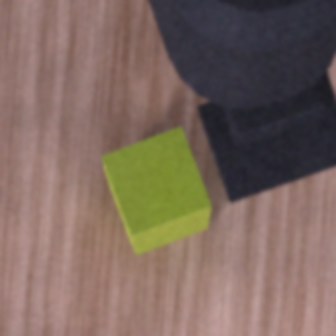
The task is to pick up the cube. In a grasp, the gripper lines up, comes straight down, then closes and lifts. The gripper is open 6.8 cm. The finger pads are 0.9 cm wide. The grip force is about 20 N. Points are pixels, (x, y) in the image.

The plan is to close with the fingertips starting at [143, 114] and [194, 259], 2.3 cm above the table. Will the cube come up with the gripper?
Yes
